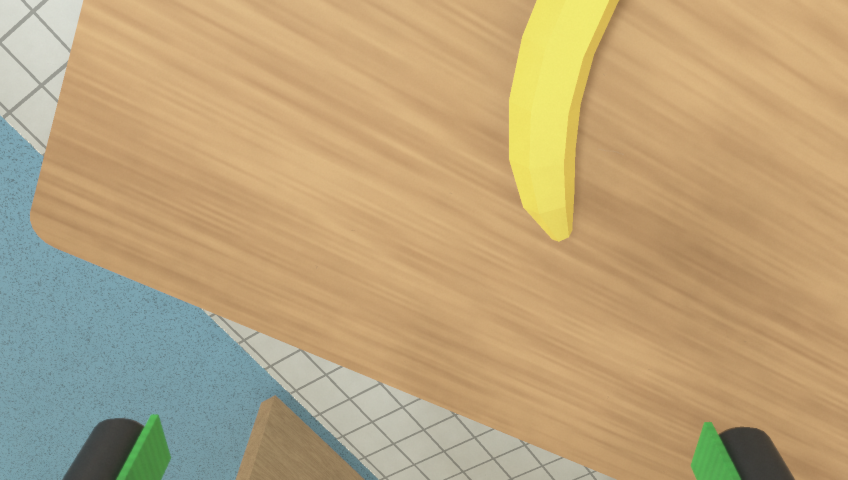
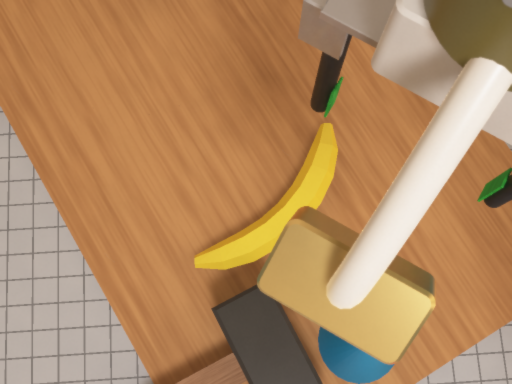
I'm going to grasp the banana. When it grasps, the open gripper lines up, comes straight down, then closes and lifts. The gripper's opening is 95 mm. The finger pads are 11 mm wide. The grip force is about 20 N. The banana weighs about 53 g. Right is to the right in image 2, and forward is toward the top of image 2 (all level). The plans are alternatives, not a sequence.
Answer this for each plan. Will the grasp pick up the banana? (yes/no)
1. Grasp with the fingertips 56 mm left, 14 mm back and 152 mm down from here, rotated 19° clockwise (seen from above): yes
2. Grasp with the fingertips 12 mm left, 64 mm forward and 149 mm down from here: no
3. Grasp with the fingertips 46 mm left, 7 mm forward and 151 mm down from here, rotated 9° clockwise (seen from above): yes
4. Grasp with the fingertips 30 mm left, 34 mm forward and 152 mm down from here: yes
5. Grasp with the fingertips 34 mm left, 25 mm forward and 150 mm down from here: yes
